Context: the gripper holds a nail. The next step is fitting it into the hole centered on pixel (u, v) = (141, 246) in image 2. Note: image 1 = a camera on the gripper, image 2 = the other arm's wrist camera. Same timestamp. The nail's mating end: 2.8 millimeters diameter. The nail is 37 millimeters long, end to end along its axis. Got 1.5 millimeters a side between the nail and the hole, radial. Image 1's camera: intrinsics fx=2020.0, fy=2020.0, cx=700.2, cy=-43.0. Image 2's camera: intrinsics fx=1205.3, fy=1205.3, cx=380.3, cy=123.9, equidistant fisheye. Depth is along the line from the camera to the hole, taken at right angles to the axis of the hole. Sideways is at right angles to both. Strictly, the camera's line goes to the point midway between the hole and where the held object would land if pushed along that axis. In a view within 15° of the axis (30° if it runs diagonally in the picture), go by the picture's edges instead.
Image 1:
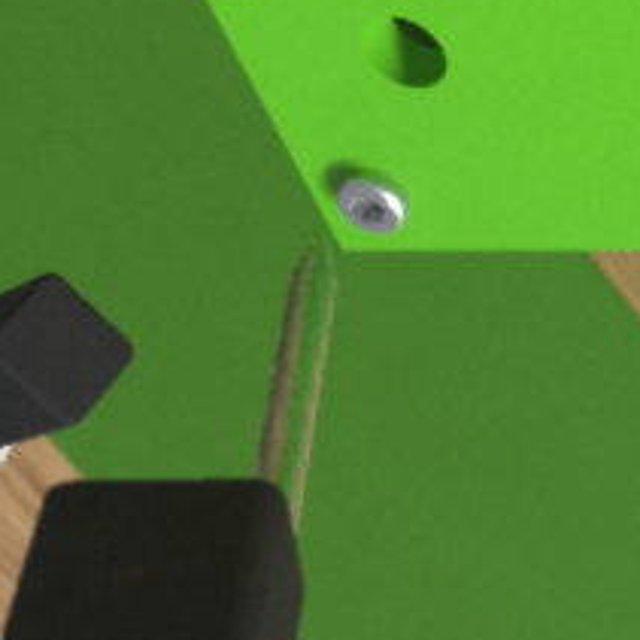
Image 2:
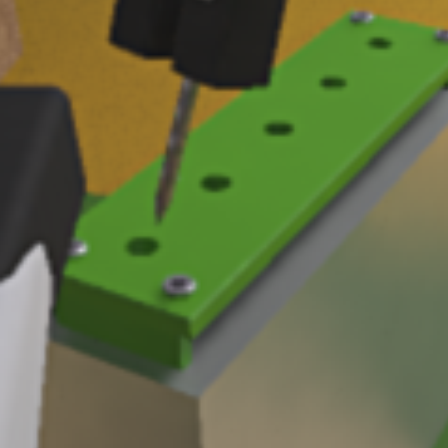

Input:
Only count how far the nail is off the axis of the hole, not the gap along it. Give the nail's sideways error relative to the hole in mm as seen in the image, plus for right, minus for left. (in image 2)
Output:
+2.6 mm
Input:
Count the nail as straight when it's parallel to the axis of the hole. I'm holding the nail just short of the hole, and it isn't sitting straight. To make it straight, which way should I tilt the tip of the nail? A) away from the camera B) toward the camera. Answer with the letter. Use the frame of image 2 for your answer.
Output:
A
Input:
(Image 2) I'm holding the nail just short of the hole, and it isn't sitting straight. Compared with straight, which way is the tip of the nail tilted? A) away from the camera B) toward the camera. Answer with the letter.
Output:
B
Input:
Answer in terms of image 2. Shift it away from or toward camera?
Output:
Away
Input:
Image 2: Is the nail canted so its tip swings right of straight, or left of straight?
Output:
Left
